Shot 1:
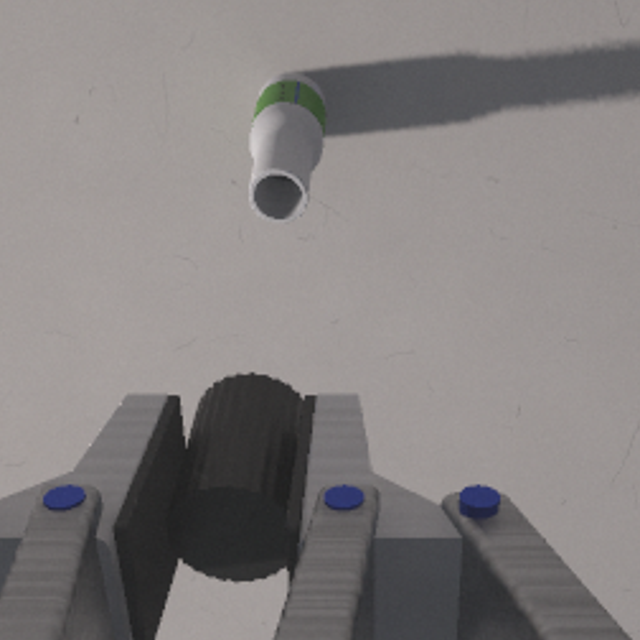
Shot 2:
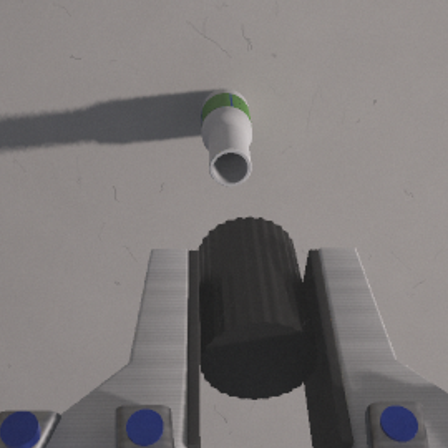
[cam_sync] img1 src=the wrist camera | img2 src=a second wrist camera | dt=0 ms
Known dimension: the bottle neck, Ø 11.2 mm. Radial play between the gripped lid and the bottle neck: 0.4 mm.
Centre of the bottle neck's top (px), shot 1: [278, 197]
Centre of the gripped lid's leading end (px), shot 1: [254, 421]
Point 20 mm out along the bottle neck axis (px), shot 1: [269, 255]
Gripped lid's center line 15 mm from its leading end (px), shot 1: [242, 486]
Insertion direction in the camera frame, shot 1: [0.00, -0.70, 0.71]
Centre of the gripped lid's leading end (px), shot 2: [246, 255]
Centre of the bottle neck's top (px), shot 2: [230, 168]
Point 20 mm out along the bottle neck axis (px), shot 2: [234, 207]
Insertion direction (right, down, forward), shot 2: [-0.03, -0.55, 0.83]
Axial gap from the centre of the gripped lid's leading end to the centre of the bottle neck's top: 52.1 mm
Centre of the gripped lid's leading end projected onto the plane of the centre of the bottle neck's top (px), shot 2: [232, 136]
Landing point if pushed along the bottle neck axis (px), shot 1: [280, 240]
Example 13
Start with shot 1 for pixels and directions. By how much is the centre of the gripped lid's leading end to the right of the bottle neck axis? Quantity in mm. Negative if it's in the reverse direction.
1.6
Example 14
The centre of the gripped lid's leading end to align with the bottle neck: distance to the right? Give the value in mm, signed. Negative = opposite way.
-1.6
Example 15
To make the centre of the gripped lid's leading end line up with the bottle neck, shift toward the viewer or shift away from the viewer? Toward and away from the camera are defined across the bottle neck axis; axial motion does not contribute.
Toward
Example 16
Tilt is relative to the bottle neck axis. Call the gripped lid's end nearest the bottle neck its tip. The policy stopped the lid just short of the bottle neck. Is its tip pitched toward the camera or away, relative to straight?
Its tip is pitched away from the camera.
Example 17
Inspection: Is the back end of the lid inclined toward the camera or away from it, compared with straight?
The back end is inclined 4.2° toward the camera.
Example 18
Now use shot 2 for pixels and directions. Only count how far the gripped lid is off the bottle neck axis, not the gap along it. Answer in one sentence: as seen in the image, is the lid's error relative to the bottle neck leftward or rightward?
Its error is rightward.
